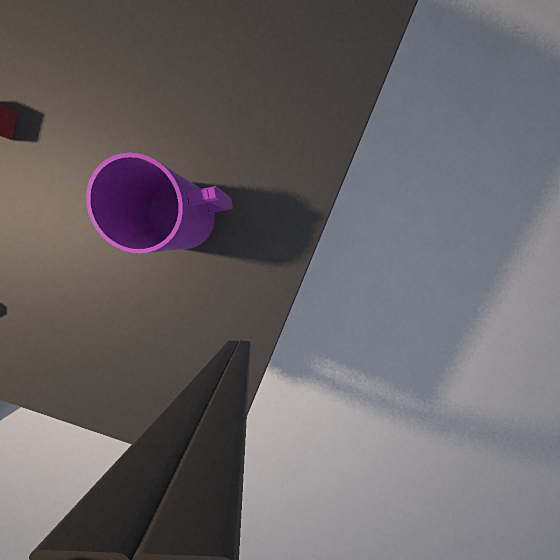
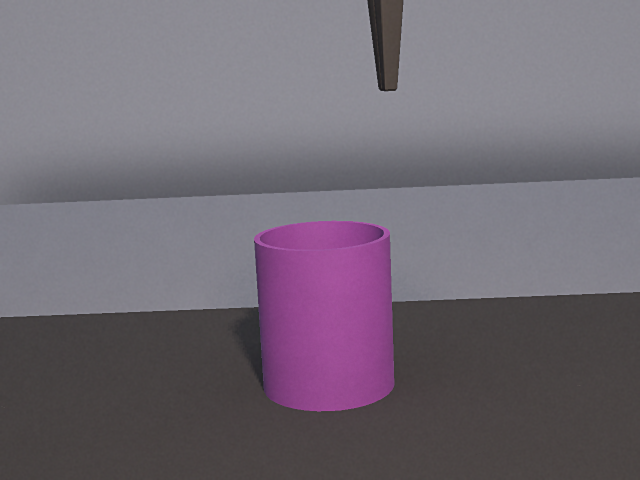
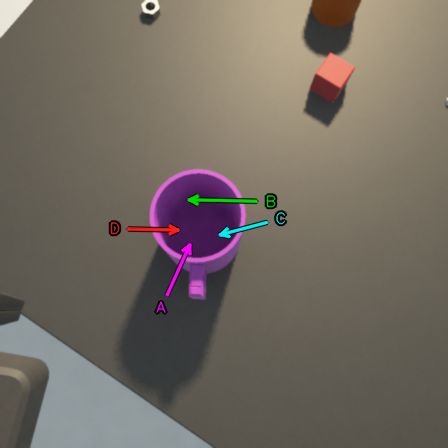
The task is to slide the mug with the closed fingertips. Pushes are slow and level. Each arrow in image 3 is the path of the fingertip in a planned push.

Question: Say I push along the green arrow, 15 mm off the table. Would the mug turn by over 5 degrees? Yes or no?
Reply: Yes

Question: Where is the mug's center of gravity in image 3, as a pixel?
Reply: [200, 234]
